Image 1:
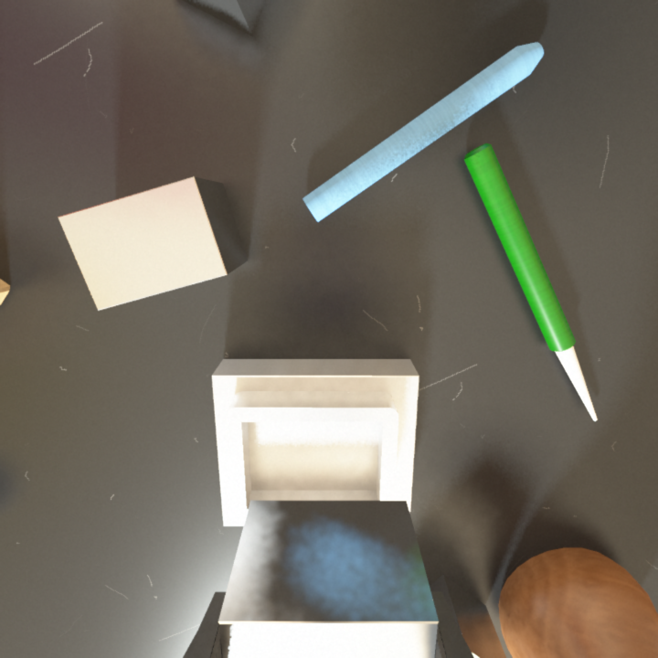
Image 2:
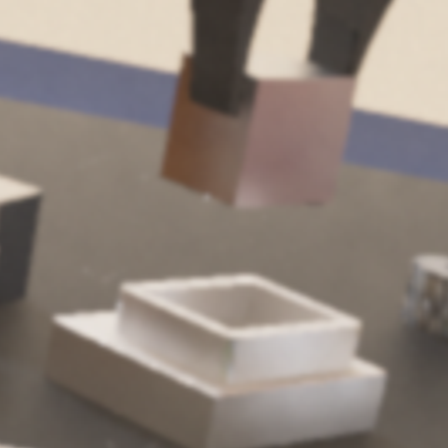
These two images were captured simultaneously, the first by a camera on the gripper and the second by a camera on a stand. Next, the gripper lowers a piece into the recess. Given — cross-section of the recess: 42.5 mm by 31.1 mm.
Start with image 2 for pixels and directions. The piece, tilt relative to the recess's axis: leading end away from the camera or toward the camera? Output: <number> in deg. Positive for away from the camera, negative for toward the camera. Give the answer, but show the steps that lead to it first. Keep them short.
If it were straight, the piece would be seen about 78° from end-on
It's seen about 78° from end-on
Its back end leans 78 - 78 = 0°
Answer: 0

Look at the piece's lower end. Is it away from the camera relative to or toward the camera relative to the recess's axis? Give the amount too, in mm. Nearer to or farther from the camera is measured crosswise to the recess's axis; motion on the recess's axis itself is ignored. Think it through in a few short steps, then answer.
Image 2: leading end at (246, 191), recess at (243, 305)
Image 1: leading end at (328, 543), recess at (312, 467)
Let g be the gap along the axis, d the offset away from image 2's camera, and s the offset to the right in image 2
s ≈ -4.7 mm
In image 2 it looks 27.4 mm out along the axis: 0.97 g + 0.25 d = 27.4
In image 1 it looks 5.1 mm across the axis (right is positive): -0.73 d - 0.69 s = 5.1
Solving: g = 28.9 mm, d = -2.5 mm
Answer: 2.5 mm toward
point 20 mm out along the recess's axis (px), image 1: (309, 511)
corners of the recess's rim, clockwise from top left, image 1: (240, 421), (383, 421), (379, 509), (246, 509)
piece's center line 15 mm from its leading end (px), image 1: (328, 598)
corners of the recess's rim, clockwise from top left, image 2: (142, 290), (253, 282), (341, 319), (231, 330)
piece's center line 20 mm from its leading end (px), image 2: (262, 110)
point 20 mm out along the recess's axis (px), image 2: (258, 228)
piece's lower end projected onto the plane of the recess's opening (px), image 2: (224, 304)
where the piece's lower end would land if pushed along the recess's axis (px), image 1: (328, 472)
